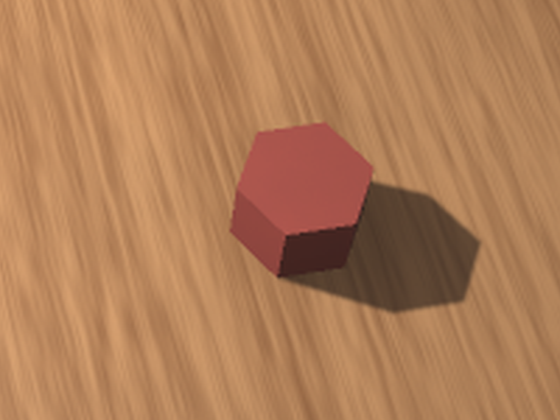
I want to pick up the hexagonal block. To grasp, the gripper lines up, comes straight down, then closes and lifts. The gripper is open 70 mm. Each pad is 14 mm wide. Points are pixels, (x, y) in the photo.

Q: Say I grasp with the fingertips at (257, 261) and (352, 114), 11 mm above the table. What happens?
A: It's held firmly, and lifts cleanly.
